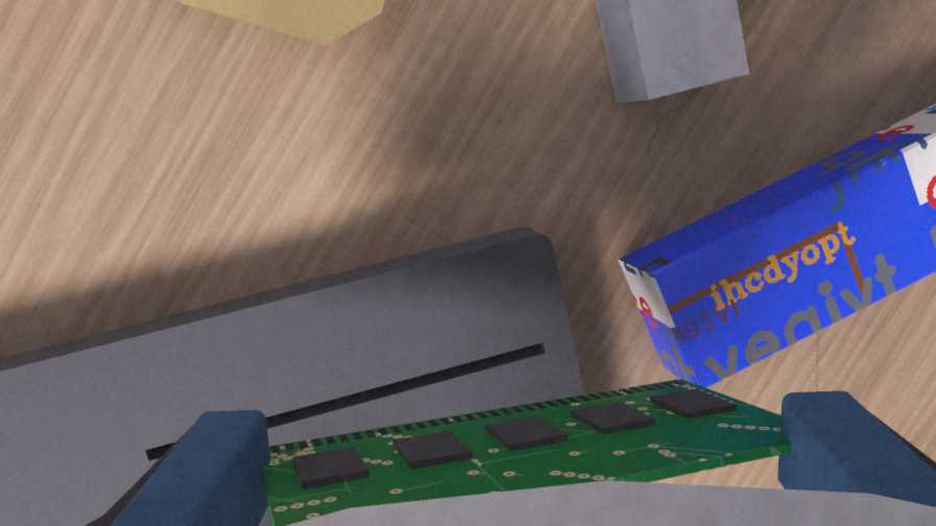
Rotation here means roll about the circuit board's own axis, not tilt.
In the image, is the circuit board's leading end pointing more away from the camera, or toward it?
away
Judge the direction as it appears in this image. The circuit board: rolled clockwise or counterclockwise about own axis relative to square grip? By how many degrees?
2° counterclockwise
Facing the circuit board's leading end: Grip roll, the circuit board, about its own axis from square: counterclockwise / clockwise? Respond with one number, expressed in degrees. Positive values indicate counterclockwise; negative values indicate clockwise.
-2
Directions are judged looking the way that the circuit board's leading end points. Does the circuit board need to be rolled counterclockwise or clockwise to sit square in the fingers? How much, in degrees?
2° clockwise
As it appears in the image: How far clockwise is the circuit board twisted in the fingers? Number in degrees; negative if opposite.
-2
